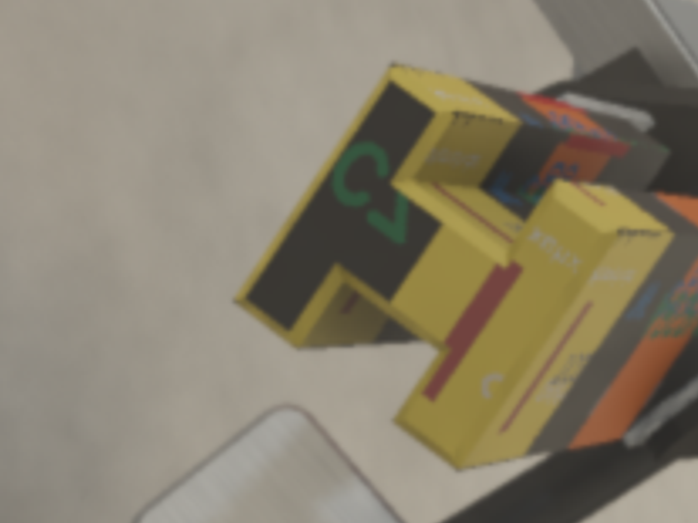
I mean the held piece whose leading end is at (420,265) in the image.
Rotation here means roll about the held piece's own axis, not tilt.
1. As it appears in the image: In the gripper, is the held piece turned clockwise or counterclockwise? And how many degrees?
19° counterclockwise
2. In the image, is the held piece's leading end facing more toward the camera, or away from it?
Toward
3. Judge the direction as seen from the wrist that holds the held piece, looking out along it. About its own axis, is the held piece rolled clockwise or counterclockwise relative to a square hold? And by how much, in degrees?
19° clockwise
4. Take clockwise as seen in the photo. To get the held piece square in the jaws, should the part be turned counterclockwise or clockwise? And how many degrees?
19° clockwise
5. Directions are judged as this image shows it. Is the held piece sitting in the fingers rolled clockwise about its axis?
No
